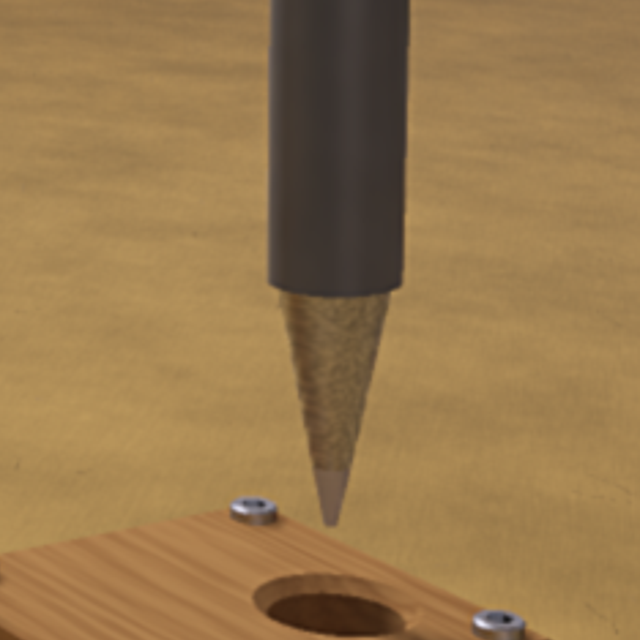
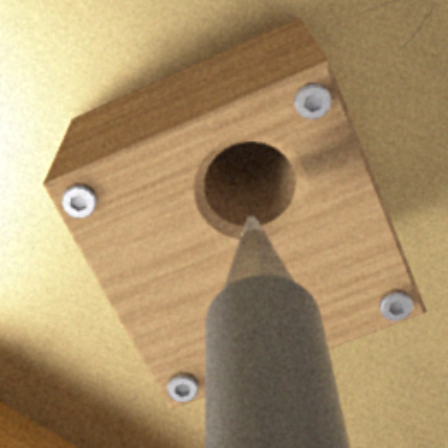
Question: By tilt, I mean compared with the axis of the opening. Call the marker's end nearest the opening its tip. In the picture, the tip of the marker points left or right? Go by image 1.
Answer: right

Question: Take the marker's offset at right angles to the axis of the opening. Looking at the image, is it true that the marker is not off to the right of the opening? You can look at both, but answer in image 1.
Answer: Yes
